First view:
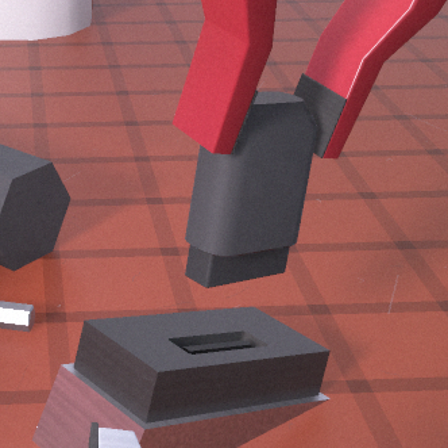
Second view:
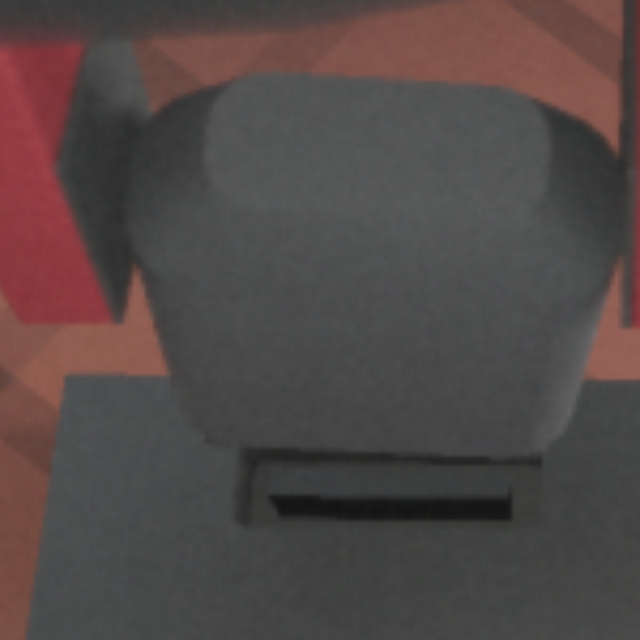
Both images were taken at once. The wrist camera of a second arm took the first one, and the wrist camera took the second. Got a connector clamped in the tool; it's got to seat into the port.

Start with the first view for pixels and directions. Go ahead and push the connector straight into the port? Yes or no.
No. Tilt the connector's rear end 4° right and 5° farther from the camera, pivoting on its tip. Shift the connector 1.0 mm farther from the camera. Then guide it straight in.
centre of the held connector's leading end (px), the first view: (235, 274)
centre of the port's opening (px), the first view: (219, 342)
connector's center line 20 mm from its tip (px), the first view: (250, 190)
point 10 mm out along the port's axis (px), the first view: (229, 301)
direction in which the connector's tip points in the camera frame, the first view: [-0.13, 0.97, 0.20]
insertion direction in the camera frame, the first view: [-0.21, 0.97, 0.13]
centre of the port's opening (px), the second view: (388, 480)
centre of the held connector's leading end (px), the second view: (377, 405)
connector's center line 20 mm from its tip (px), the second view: (378, 301)
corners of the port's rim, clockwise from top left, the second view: (239, 433), (542, 436), (540, 529), (230, 525)
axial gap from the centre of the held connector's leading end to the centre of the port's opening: 17.0 mm
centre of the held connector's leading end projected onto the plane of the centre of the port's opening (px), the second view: (397, 473)
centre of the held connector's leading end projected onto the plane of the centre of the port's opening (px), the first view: (218, 343)
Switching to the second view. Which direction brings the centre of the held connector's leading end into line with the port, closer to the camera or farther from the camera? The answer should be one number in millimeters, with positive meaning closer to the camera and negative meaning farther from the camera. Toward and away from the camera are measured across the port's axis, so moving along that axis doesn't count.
+0.3
